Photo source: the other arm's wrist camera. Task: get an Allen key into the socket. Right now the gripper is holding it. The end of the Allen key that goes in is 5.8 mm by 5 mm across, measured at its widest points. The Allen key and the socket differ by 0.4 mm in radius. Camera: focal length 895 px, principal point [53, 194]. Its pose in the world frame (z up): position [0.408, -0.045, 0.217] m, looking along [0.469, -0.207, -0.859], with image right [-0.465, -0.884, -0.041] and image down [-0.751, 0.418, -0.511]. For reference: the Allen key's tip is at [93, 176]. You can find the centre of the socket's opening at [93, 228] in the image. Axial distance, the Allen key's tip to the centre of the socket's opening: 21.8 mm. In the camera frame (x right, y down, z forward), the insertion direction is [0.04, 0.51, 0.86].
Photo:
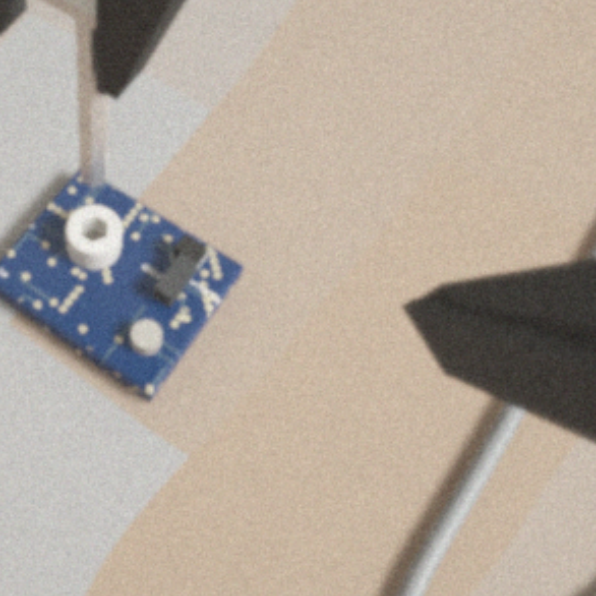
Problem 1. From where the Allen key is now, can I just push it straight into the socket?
Yes. It's lined up and straight, so push it straight in.

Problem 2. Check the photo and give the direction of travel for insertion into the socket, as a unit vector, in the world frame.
[0.00, 0.00, -1.00]

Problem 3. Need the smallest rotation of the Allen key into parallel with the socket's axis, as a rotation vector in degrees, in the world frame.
[0, 0, 0]

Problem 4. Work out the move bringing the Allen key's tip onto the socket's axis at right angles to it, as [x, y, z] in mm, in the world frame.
[0.3, -0.1, 0.0]
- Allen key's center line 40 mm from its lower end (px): [92, 42]
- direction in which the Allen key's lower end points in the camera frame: [0.04, 0.51, 0.86]
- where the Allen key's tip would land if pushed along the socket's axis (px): [94, 229]
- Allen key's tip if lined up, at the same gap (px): [93, 175]
